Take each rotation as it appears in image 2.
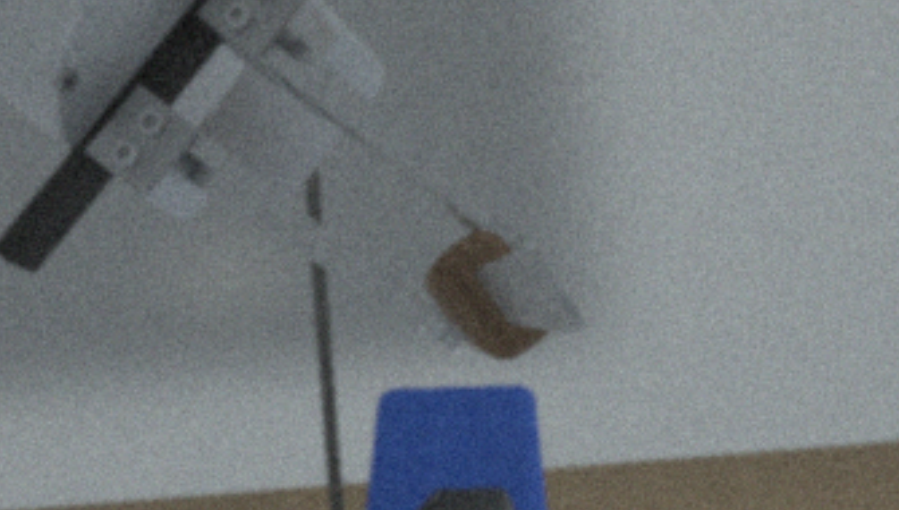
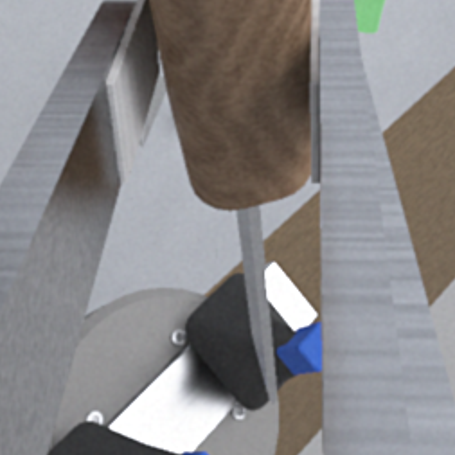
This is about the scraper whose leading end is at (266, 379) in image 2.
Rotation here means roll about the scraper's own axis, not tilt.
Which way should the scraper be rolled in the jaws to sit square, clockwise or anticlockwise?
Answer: clockwise
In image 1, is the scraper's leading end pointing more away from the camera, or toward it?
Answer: toward
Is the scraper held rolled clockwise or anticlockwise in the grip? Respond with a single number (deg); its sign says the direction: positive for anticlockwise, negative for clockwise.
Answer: 17
